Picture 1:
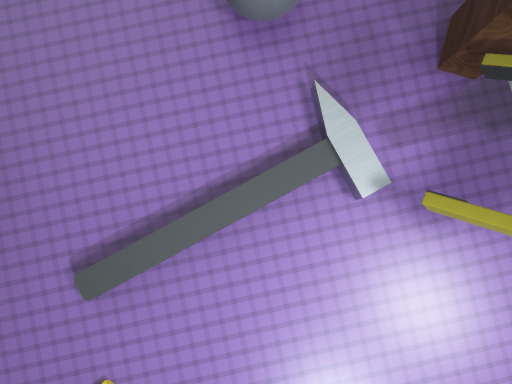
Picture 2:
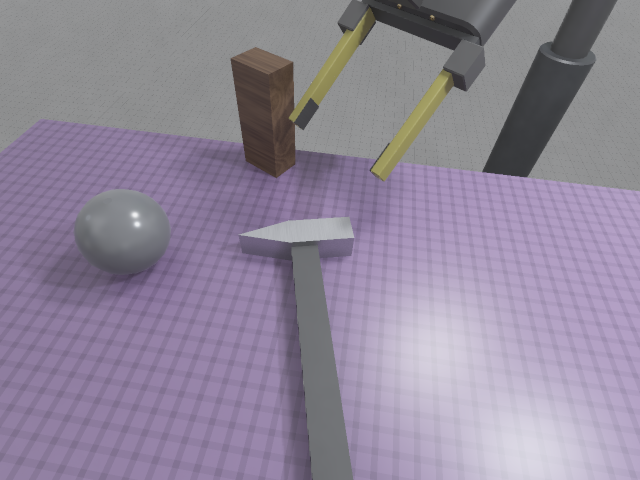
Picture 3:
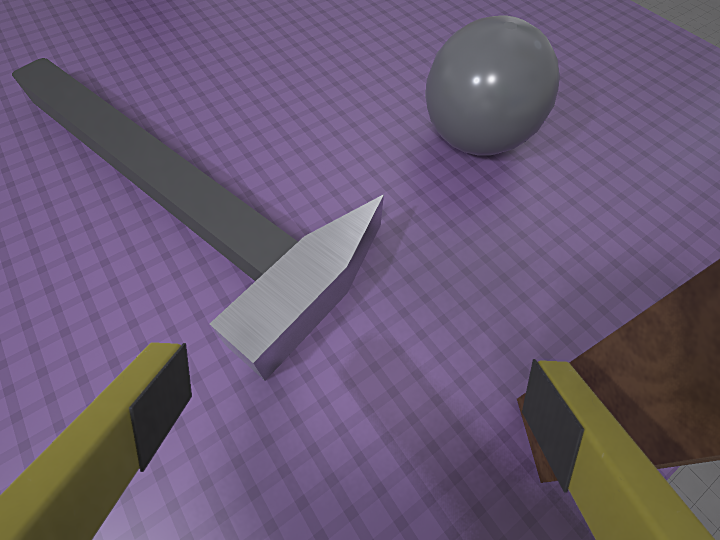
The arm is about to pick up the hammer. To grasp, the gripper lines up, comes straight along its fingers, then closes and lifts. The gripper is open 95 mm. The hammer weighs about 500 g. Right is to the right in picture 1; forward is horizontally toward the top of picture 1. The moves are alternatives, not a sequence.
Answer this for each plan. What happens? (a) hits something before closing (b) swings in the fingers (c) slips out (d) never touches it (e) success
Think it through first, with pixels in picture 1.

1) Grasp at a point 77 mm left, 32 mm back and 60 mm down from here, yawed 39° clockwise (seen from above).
Open fingertips: (281, 210) and (384, 159)
Their height above the table: 13 mm
Way in: clear.
The fingers overlap it by 24 mm from their tips.
Width at the pads: 29 mm
Once gripped, the pads press on it head-on.
Weight: about 500 g
Center of mass: (330, 157)
The pads can hold that.
Answer: e

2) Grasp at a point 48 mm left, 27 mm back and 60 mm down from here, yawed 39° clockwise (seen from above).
Open fingertips: (316, 204) and (418, 154)
Their height above the table: 12 mm
Way in: clear.
The fingers overlap it by 18 mm from their tips.
Width at the pads: 26 mm
Once gripped, the pads press on it head-on.
Weight: about 500 g
Center of mass: (330, 157)
The pads can hold that.
Answer: e
